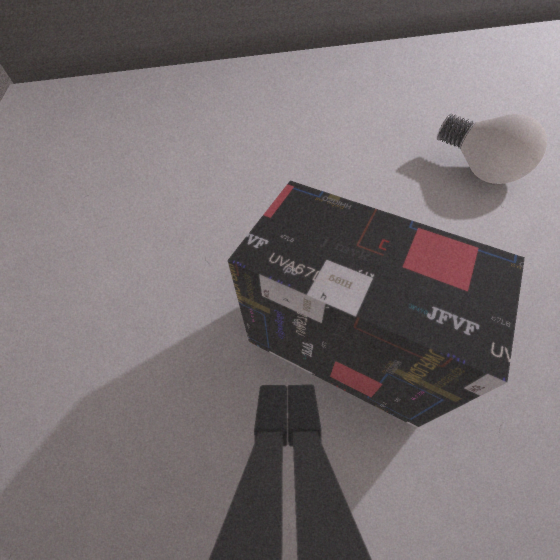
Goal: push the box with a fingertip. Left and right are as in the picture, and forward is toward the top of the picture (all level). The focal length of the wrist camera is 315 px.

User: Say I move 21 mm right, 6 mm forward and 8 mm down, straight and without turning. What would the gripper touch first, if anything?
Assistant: Nothing

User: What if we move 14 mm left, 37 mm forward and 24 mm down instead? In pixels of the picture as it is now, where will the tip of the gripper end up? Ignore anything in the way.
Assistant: (259, 331)

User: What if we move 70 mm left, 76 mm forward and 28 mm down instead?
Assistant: (168, 272)

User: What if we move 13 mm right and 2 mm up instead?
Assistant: (322, 390)

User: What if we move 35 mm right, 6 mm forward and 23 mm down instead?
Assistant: (365, 391)

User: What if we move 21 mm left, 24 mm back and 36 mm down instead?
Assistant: (239, 472)

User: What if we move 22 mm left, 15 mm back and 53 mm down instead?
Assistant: (243, 452)

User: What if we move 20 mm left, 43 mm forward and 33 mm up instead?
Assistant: (232, 248)

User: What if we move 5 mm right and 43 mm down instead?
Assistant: (298, 415)
